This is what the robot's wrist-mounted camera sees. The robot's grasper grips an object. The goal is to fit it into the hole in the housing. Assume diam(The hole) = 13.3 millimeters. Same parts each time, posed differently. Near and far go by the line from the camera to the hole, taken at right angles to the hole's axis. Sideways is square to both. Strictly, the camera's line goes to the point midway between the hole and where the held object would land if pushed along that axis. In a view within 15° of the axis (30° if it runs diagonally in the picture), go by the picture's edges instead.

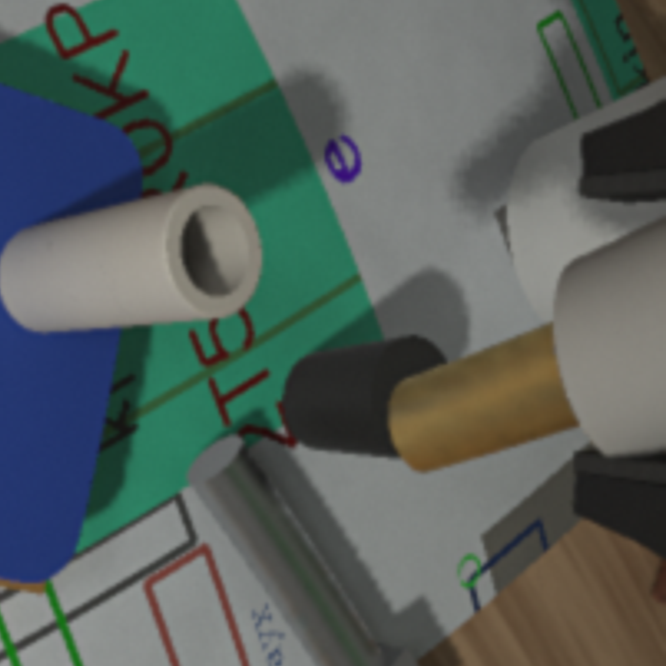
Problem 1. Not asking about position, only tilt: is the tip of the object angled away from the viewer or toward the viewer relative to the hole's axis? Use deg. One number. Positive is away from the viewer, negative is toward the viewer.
-3

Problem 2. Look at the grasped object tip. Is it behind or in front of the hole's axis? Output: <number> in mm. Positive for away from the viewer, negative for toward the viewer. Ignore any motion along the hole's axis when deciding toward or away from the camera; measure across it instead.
+17.4
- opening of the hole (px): (215, 250)

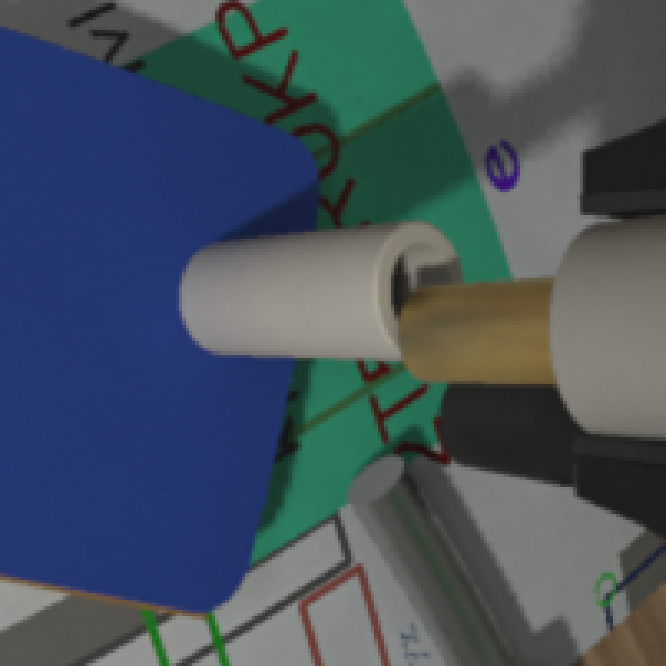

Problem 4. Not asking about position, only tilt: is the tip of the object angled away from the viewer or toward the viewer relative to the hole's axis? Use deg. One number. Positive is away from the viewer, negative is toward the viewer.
+1

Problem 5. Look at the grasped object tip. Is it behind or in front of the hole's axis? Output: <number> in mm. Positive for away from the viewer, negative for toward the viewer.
-0.2
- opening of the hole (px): (422, 291)

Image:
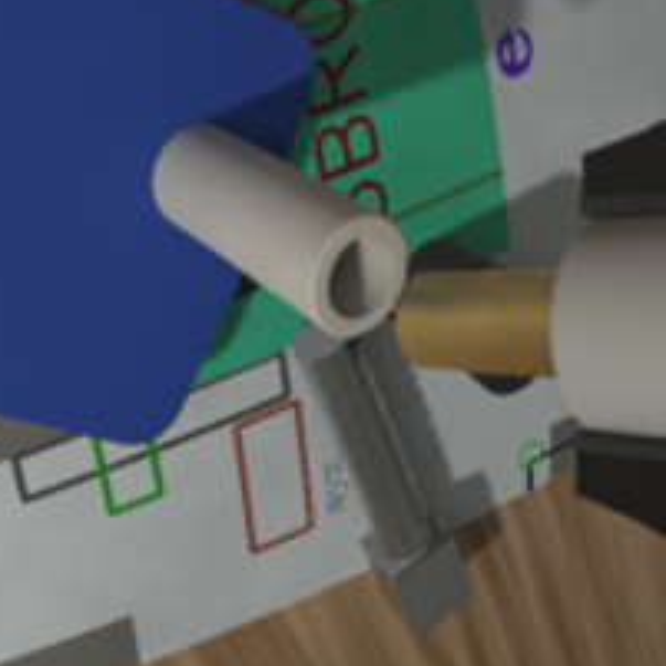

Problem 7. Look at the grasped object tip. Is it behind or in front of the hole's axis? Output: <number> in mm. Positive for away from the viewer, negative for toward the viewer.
0.0
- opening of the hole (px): (361, 277)

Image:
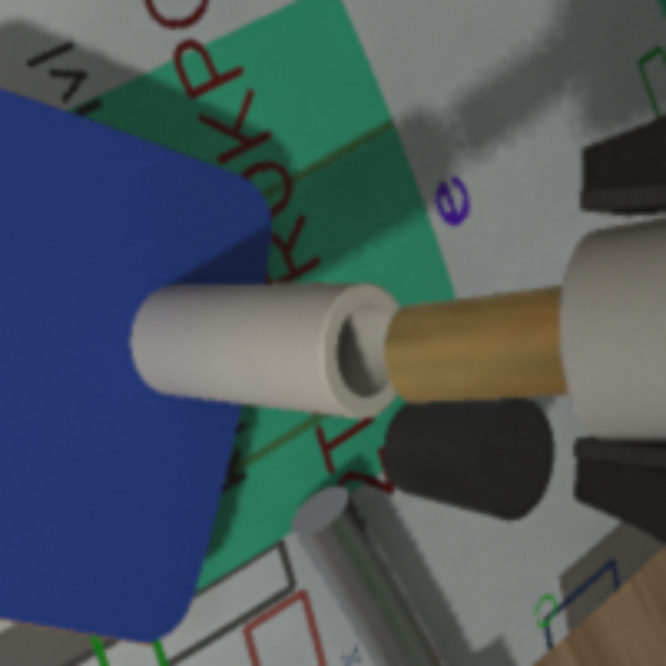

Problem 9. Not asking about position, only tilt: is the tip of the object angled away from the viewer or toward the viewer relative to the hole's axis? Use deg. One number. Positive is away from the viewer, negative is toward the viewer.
-4

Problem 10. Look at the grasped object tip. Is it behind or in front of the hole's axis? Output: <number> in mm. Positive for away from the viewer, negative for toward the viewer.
-1.5
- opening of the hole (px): (367, 350)

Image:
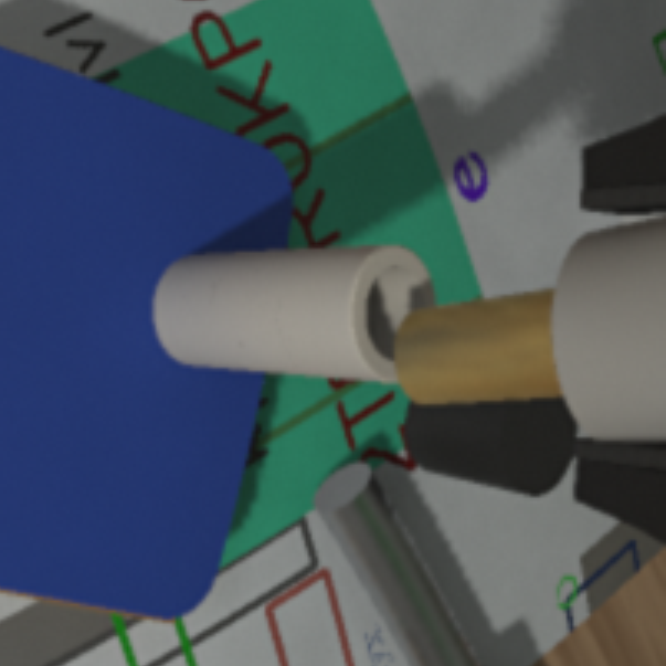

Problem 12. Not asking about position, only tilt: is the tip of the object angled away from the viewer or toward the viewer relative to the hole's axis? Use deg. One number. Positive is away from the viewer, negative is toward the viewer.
+1

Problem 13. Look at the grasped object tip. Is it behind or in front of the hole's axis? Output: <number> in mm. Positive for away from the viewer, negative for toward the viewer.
-0.3
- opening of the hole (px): (396, 313)

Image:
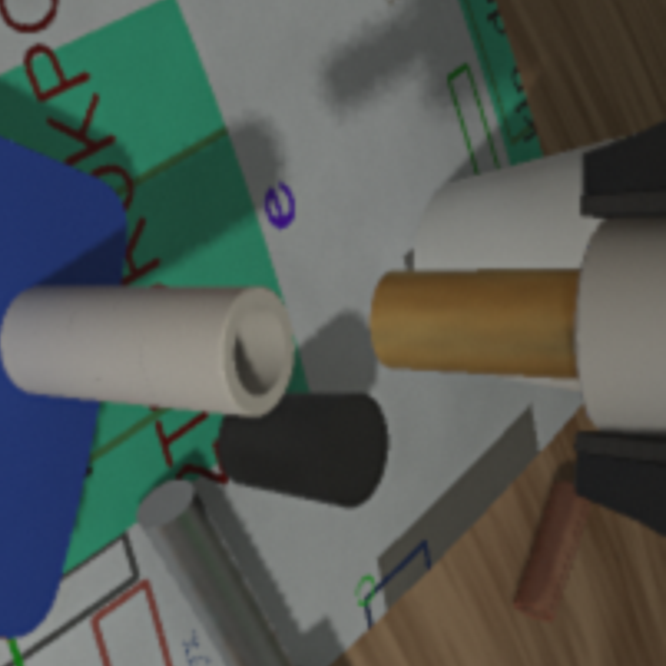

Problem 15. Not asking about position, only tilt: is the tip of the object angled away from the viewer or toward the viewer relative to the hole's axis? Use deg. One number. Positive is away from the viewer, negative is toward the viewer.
0

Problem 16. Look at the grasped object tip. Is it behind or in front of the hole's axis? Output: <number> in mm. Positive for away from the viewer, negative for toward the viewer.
-2.6
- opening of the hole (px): (260, 351)
